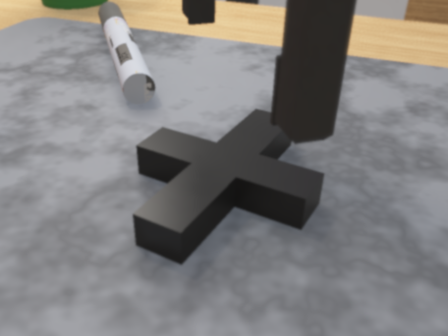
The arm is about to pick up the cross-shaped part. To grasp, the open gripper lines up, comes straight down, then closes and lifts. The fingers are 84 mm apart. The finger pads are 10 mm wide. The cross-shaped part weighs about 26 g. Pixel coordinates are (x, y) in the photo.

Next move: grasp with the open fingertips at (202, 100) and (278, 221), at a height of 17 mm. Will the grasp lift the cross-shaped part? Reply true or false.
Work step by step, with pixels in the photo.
Way in: clear.
Between the pads: nothing. They close 4 mm short of it.
Answer: false
